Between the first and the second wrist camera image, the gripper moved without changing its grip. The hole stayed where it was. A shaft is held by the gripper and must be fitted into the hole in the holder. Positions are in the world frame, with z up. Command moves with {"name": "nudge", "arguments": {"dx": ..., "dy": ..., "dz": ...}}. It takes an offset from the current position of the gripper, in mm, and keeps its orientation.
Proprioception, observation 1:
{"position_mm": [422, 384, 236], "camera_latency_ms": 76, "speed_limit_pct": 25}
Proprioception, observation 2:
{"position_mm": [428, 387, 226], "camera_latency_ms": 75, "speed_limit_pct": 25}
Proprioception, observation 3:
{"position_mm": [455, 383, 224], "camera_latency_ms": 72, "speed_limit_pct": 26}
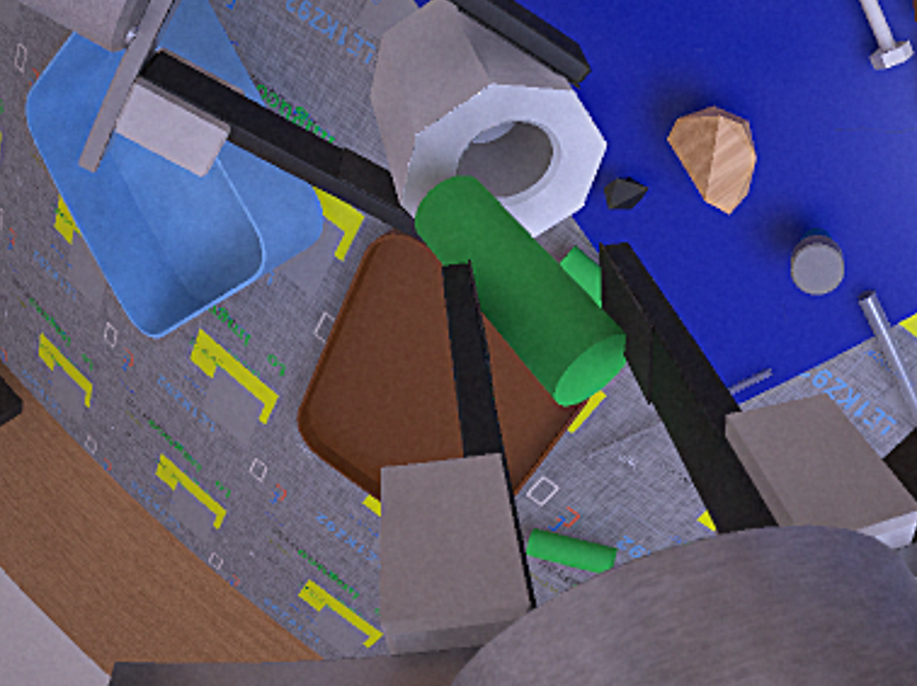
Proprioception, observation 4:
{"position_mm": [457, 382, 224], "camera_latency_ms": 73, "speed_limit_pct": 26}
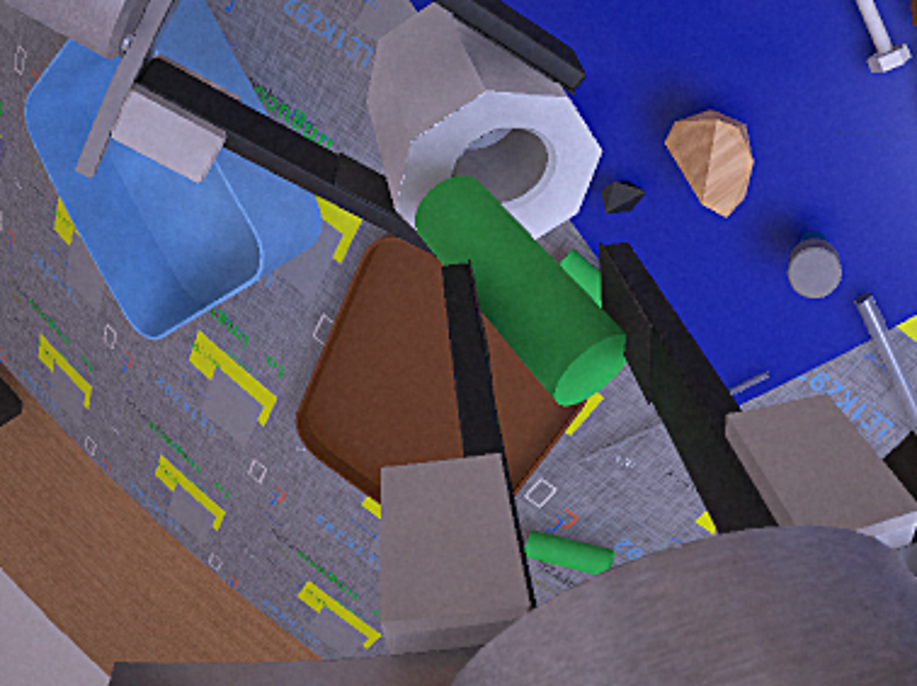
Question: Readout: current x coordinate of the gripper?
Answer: 457
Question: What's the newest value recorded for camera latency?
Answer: 73 ms
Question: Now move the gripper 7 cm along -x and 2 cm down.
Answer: {"name": "nudge", "arguments": {"dx": -70, "dy": 0, "dz": -20}}
